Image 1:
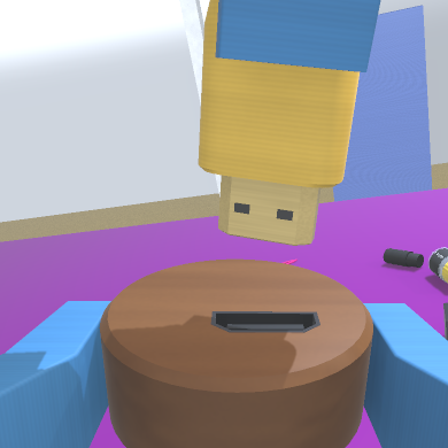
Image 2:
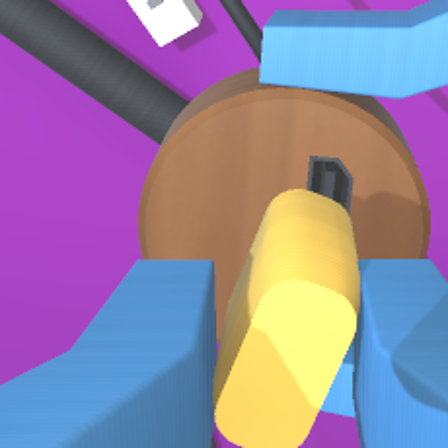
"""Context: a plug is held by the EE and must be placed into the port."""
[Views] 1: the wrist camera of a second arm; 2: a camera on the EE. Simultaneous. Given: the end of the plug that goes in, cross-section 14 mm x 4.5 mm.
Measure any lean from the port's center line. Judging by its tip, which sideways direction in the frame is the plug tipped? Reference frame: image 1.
Left
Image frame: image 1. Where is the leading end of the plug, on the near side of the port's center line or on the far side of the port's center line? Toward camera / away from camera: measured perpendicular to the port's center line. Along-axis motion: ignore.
Far side
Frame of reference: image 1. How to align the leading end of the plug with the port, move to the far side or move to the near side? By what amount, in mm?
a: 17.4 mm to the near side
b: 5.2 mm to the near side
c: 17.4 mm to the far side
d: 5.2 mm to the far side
b
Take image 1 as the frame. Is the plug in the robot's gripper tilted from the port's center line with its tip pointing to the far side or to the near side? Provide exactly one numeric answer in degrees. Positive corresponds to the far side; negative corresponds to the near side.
-1
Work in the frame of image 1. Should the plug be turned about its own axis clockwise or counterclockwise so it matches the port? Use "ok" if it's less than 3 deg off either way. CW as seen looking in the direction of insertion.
Counterclockwise
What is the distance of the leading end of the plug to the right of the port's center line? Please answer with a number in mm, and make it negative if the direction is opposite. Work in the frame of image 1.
-0.6
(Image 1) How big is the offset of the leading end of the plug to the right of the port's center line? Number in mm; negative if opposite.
-0.6
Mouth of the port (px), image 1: (265, 321)
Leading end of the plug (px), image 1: (264, 236)
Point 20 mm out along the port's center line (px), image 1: (270, 185)
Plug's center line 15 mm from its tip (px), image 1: (274, 130)
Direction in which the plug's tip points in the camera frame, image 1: [-0.09, 0.92, 0.37]
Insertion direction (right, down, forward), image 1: [-0.02, 0.92, 0.39]
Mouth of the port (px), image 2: (326, 211)
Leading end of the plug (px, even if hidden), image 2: (289, 243)
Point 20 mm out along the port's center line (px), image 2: (333, 274)
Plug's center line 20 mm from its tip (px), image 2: (286, 309)
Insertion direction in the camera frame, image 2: [-0.04, -0.37, 0.93]
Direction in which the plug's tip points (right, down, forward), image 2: [-0.03, -0.31, 0.95]
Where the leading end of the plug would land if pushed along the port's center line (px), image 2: (289, 210)
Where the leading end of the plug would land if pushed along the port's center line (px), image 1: (262, 305)
